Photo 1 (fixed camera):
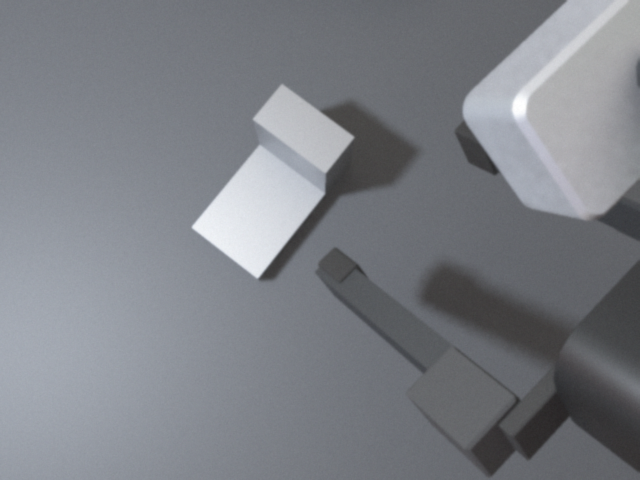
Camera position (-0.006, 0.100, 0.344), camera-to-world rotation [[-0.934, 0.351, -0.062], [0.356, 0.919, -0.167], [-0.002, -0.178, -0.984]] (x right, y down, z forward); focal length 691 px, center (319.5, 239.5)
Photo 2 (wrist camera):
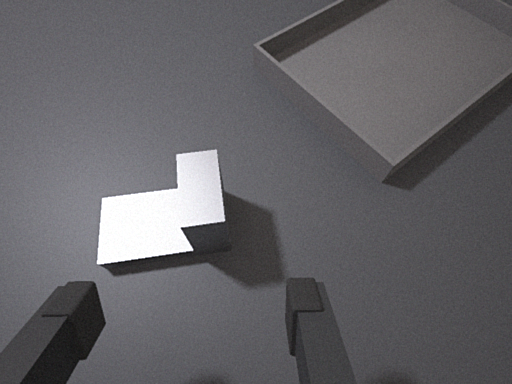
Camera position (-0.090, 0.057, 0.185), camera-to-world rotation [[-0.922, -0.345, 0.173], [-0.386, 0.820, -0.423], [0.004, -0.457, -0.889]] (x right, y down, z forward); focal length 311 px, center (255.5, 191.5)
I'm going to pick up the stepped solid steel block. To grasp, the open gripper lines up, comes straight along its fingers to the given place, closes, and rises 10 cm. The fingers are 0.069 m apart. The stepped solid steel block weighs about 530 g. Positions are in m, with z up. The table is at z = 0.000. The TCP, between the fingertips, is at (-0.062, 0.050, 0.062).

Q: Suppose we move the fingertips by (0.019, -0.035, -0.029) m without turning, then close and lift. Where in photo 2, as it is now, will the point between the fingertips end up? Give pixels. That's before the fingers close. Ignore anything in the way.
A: (203, 229)

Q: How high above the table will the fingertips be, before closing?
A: 0.033 m

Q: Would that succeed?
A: Yes
